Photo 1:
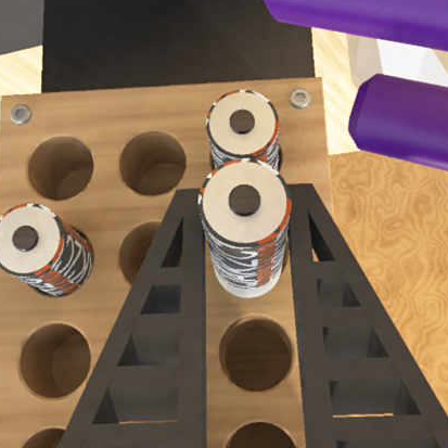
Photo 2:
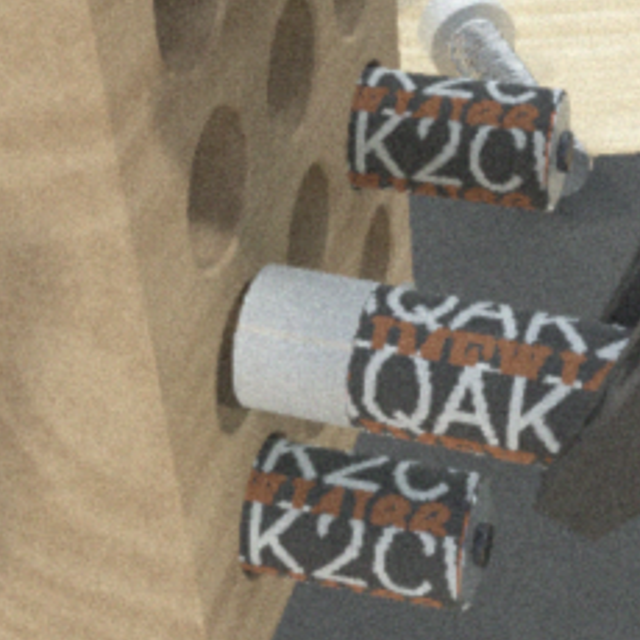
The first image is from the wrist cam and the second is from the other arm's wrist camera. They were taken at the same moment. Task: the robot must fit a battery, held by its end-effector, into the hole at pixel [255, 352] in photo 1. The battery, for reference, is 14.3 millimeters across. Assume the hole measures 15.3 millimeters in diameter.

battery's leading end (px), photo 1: [247, 264]
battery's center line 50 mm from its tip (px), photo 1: [244, 201]
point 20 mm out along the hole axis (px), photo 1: [253, 346]
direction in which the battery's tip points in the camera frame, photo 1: [0.06, 0.34, 0.94]
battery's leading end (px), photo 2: [256, 334]
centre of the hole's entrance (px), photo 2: [221, 188]
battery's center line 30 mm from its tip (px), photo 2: [552, 391]
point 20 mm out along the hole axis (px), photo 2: [430, 216]
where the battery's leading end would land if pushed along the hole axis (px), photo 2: [245, 332]
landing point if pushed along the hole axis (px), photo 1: [248, 265]
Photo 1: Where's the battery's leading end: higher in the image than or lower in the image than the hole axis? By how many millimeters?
higher, 18 mm
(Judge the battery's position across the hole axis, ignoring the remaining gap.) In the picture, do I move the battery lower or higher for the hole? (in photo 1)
Move it lower in the picture.
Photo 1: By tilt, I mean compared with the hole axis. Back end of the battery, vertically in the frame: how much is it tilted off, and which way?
2°, up
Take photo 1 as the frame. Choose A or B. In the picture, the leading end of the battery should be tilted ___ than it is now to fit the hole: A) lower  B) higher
B
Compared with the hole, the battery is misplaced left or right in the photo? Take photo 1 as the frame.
Left
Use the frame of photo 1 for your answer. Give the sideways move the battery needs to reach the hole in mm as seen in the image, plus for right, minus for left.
+1 mm
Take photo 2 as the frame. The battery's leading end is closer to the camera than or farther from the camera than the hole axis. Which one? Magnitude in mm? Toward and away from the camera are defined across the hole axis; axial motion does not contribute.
farther, 12 mm
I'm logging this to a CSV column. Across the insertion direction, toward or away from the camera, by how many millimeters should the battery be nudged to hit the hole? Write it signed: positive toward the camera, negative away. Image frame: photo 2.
12
